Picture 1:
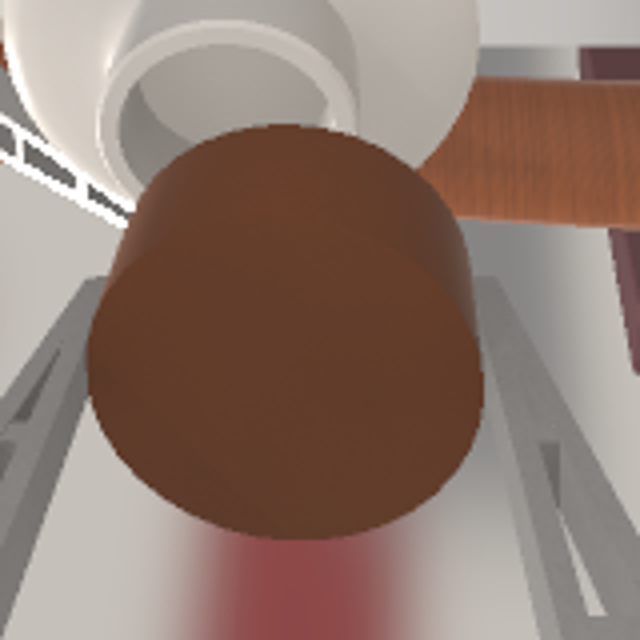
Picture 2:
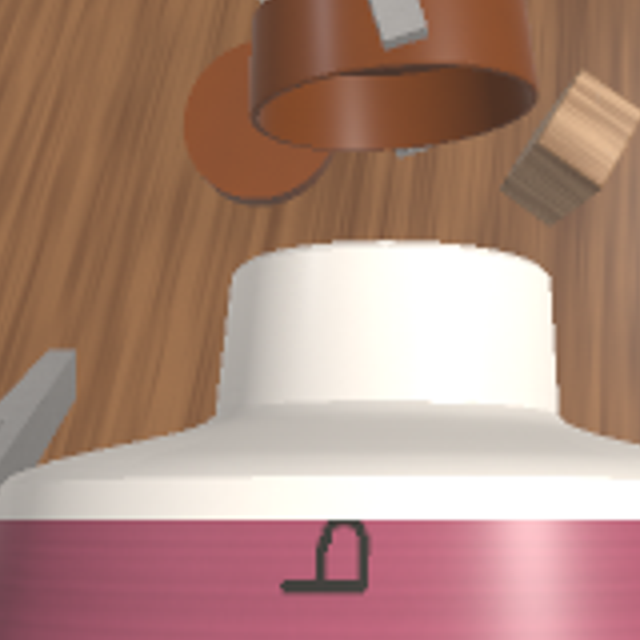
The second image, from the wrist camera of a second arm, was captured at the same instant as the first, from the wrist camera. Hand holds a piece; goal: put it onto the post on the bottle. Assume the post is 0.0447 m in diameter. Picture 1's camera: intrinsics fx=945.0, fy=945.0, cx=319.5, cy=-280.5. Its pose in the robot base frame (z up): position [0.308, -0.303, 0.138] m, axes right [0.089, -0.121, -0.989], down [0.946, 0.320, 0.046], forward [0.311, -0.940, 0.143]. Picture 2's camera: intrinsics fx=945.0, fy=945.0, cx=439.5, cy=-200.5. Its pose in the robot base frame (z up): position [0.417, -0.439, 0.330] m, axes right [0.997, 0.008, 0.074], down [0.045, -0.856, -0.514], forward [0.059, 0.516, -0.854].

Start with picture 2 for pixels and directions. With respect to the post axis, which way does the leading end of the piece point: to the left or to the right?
Right
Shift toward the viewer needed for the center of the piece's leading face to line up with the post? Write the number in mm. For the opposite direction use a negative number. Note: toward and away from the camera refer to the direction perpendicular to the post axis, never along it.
12
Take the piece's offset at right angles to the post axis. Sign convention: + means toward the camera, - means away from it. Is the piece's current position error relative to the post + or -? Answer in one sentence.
The error is -.
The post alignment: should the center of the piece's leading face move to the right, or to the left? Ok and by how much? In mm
0 mm
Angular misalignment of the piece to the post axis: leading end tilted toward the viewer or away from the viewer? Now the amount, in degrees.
Away, 2.8°
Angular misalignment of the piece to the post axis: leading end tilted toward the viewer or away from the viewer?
Away
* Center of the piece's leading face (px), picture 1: (294, 276)
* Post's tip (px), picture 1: (227, 136)
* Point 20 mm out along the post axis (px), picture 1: (213, 235)
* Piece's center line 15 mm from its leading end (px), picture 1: (283, 373)
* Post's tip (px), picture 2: (392, 276)
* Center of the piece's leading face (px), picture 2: (396, 112)
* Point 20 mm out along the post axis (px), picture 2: (396, 134)
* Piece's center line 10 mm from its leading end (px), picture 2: (392, 55)
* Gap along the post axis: 28 mm
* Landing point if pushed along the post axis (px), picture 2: (391, 293)
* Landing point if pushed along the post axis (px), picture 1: (300, 132)
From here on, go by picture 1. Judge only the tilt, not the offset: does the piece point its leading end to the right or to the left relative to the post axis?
Right
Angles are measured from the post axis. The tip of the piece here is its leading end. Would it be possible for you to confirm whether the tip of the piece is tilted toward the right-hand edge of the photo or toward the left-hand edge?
It is tilted toward the right-hand edge.
